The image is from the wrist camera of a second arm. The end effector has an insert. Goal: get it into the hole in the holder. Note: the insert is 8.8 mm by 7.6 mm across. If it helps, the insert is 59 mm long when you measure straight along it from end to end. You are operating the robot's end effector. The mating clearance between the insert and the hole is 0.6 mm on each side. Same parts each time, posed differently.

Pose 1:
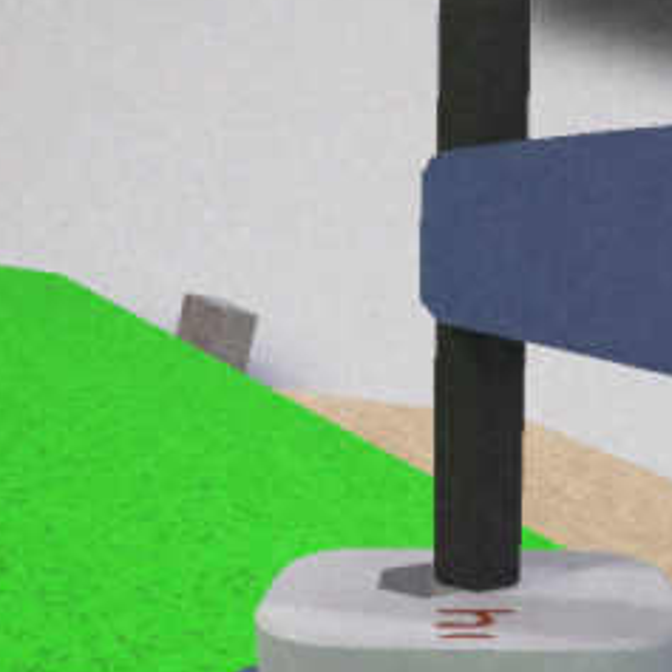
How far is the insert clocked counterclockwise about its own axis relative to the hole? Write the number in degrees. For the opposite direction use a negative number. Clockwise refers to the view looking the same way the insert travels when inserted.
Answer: -2.6
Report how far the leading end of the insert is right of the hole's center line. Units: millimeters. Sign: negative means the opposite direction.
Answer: +4.6
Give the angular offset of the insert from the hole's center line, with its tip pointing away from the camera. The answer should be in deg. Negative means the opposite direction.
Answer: +0.3
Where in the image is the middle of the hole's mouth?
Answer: [427, 579]
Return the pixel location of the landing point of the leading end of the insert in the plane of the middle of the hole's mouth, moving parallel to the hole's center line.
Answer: [477, 580]

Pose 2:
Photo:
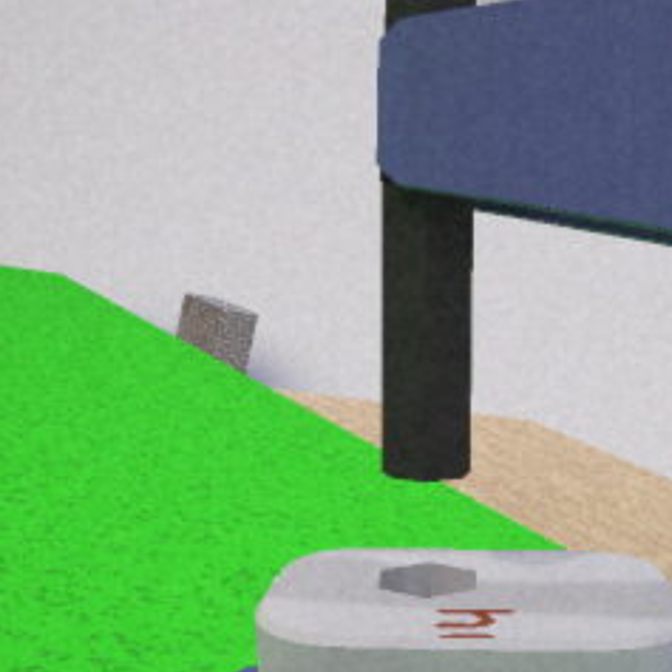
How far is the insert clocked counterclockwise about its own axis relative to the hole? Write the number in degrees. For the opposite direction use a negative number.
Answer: 0.0
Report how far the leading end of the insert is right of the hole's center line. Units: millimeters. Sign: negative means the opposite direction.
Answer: 0.0
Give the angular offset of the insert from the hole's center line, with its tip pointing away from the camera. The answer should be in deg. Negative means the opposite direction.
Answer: 0.0
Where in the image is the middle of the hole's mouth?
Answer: [427, 579]
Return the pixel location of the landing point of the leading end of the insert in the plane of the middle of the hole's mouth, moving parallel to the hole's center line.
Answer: [427, 579]

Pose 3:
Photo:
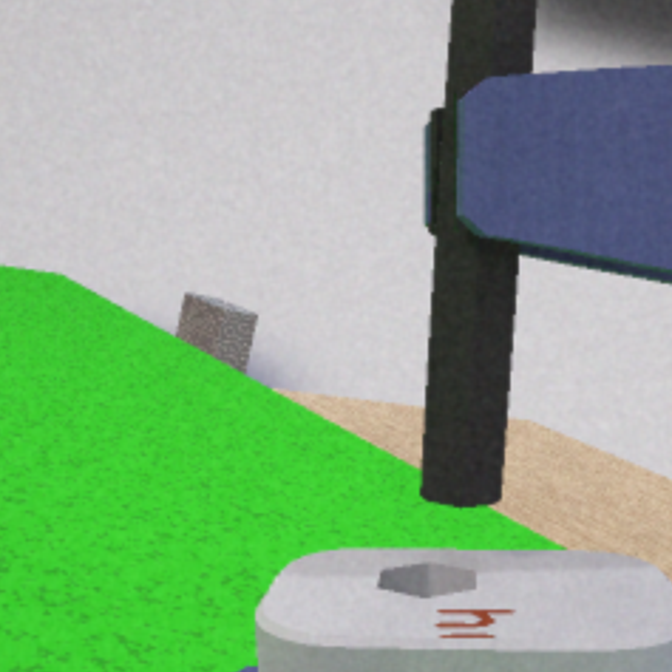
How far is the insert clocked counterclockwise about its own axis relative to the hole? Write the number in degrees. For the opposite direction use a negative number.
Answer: +2.9
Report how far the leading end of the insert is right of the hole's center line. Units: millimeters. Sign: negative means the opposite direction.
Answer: +3.0
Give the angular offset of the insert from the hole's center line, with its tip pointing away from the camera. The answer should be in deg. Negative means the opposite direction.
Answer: +1.1
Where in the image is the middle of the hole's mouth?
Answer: [427, 579]
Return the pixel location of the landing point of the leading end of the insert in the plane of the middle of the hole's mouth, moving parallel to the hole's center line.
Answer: [459, 559]

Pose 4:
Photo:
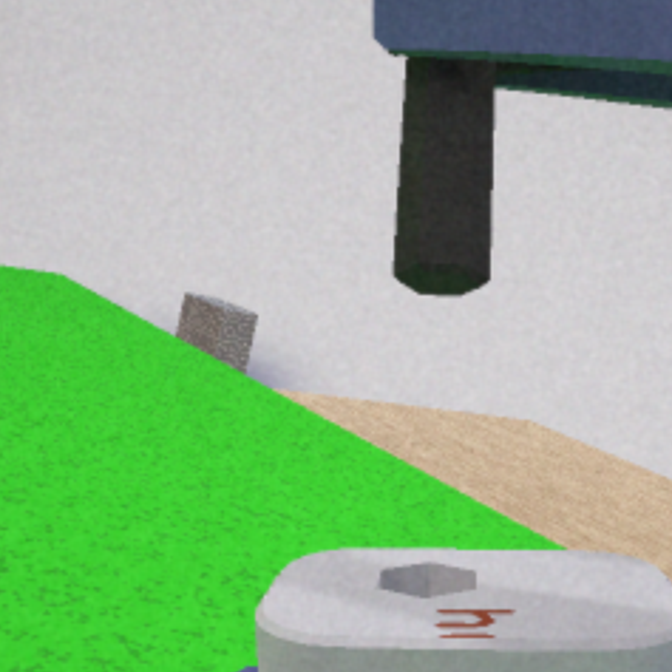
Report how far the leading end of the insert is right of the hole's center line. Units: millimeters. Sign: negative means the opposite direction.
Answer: +1.2
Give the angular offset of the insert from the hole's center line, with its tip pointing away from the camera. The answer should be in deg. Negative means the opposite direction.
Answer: -19.8
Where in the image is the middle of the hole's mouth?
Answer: [427, 579]
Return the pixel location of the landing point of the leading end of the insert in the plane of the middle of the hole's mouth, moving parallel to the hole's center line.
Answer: [439, 567]

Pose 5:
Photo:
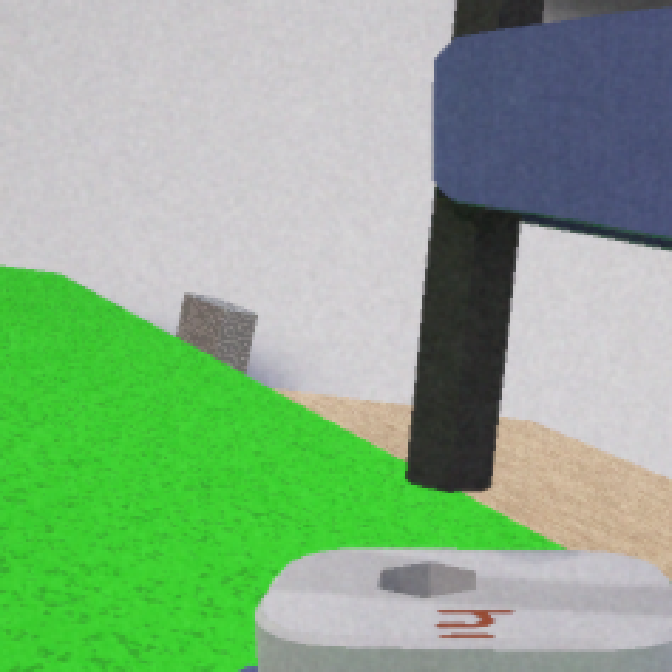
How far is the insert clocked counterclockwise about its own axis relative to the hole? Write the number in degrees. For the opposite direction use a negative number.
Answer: +2.3
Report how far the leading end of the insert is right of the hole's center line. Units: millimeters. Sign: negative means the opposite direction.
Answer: +1.8
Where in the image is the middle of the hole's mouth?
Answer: [427, 579]
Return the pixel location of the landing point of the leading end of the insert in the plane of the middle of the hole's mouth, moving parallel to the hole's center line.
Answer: [447, 572]

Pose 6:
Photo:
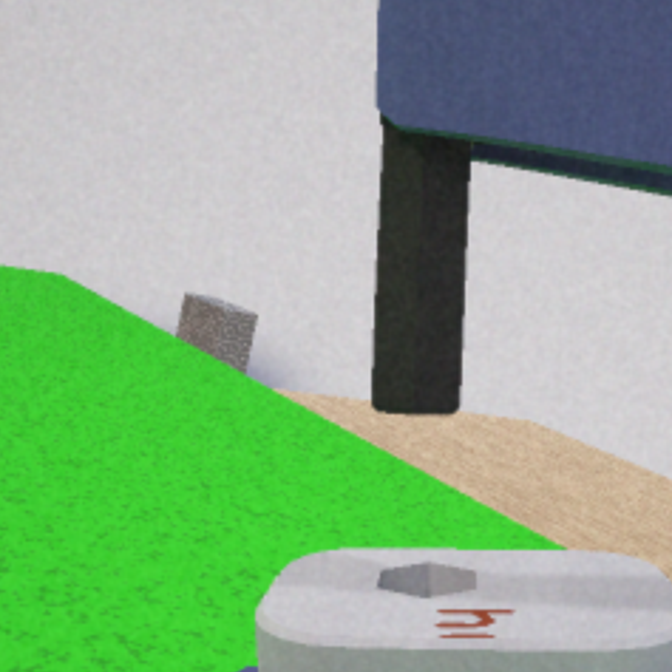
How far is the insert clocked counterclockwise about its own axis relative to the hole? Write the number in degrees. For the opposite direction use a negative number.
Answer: -0.7
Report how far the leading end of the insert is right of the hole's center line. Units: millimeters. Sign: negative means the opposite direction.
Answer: -1.0
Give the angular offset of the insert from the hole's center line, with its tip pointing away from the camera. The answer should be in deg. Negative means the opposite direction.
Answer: -5.2
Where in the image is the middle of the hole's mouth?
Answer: [427, 579]
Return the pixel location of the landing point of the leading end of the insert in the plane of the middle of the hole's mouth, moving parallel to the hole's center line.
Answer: [417, 575]

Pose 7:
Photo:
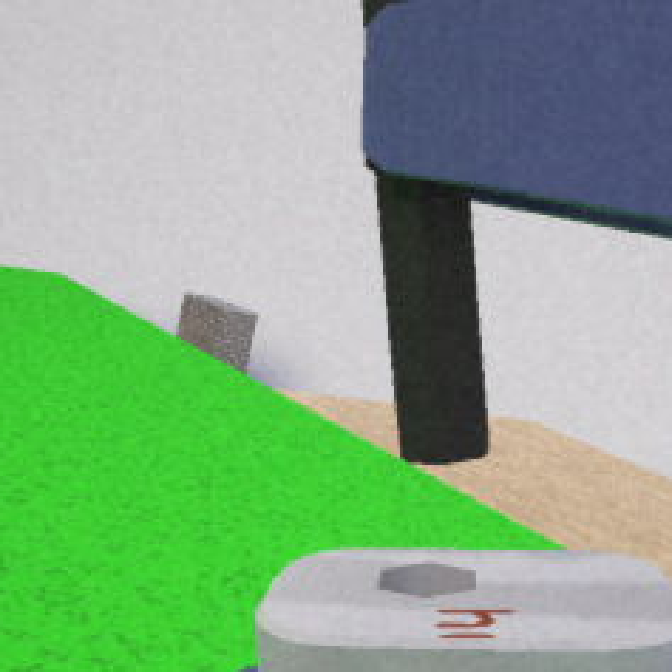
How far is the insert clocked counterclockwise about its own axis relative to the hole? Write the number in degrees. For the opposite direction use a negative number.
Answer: -1.4
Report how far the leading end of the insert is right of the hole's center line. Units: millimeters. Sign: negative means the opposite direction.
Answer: +1.7
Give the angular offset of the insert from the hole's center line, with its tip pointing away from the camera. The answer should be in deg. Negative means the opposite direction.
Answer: +0.1
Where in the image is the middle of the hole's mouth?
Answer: [427, 579]
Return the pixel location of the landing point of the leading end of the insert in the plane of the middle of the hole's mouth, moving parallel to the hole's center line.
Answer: [446, 579]
